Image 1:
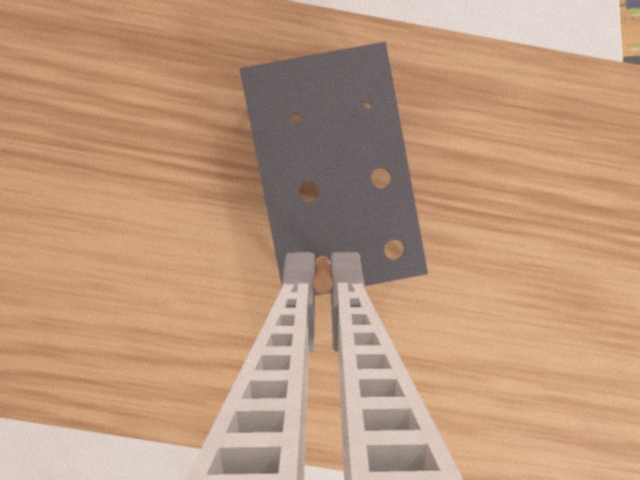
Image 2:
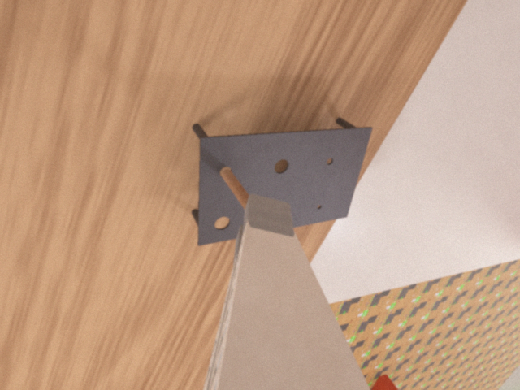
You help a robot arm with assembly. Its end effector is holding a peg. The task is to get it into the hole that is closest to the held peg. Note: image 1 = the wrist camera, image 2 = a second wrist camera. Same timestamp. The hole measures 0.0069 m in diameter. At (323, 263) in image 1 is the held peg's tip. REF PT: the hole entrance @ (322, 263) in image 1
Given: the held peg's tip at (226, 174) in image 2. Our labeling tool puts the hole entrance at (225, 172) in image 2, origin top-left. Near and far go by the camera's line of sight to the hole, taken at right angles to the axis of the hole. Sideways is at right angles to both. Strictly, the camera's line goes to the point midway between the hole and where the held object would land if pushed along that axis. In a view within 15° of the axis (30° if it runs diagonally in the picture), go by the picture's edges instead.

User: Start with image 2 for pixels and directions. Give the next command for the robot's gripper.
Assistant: It's lined up and straight, so push it straight in.
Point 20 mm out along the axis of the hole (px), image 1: (322, 267)
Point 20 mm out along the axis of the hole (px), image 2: (238, 190)
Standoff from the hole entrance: 1.7 mm
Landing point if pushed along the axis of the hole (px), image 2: (225, 172)
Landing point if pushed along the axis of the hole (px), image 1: (323, 263)
